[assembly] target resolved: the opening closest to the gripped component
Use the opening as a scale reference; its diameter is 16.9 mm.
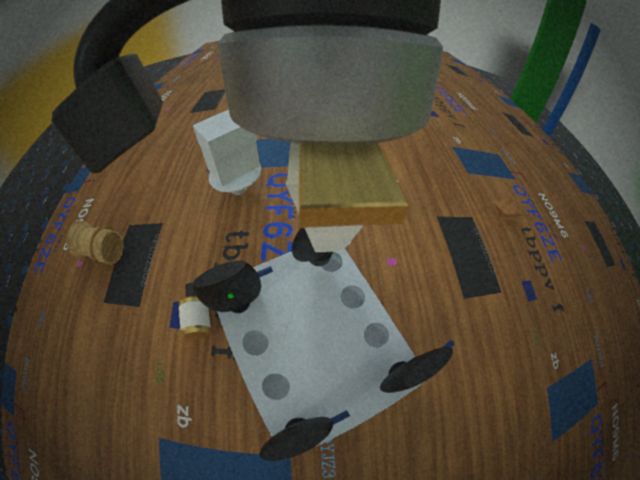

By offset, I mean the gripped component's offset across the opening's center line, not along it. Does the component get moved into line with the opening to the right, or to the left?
right
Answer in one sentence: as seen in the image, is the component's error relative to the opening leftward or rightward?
Its error is leftward.
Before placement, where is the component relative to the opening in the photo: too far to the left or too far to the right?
It's too far to the left.
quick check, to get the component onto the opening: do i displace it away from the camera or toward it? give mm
away from the camera, 2.0 mm
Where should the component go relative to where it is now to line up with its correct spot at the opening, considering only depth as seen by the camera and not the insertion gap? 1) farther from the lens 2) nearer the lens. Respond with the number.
1
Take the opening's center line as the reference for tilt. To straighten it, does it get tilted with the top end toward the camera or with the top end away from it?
Top away
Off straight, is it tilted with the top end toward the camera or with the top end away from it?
Top toward
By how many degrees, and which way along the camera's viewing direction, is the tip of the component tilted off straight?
11° away from the camera
